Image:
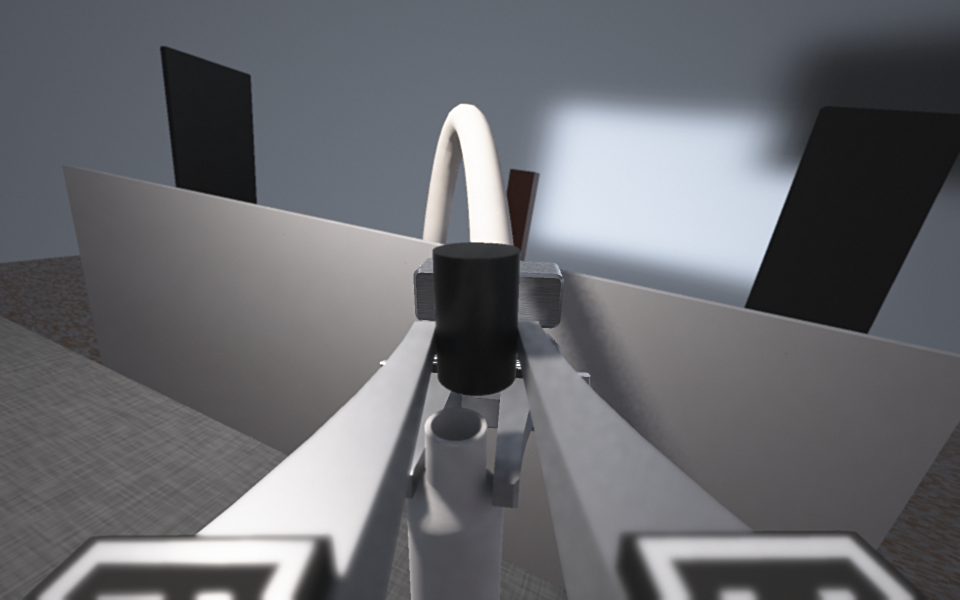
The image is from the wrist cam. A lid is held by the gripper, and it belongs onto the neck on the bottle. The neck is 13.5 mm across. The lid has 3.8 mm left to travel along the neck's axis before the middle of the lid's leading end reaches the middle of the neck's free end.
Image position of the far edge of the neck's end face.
(457, 406)
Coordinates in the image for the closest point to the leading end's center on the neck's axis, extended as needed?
(456, 408)
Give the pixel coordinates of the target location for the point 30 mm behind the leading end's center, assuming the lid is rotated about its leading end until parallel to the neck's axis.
(479, 256)
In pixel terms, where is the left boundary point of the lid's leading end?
(437, 375)
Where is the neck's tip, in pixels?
(456, 424)
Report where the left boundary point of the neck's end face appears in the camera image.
(424, 424)
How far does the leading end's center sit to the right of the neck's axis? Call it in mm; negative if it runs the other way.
+4.6
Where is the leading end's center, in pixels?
(476, 374)
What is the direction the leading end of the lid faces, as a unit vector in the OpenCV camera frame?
[0.00, 0.95, 0.32]
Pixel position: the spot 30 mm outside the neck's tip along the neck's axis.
(456, 289)
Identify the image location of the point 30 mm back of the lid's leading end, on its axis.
(476, 257)
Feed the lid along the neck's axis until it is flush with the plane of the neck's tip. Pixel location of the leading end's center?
(476, 388)
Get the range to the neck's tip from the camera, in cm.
8.4 cm
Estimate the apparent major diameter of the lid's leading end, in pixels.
78 px
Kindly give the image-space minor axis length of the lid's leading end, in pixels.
40 px
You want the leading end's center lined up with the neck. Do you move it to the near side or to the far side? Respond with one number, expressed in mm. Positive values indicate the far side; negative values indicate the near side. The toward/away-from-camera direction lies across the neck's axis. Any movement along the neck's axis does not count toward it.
-15.1
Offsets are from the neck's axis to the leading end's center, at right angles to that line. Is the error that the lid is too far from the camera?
Yes
